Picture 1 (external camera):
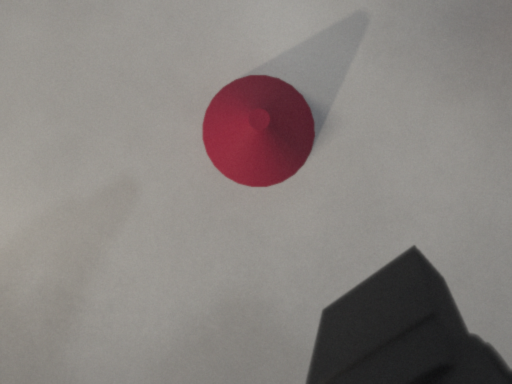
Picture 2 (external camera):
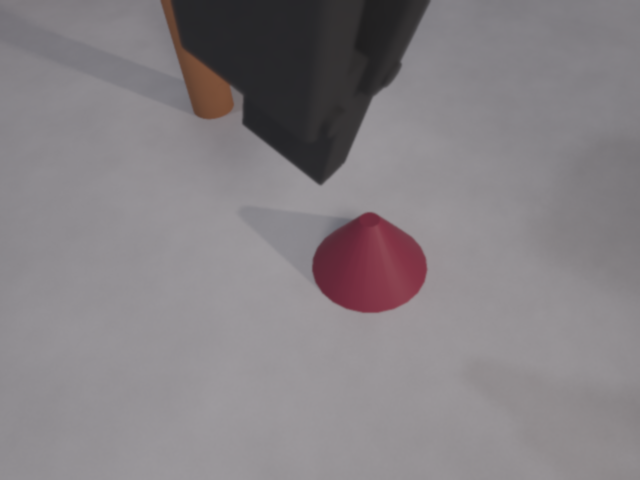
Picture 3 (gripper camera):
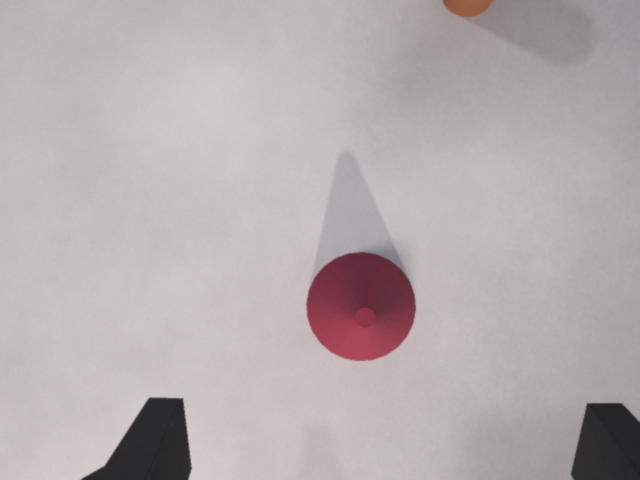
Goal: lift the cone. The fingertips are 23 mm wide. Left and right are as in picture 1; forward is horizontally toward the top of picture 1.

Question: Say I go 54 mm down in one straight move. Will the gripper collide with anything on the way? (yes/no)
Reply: no
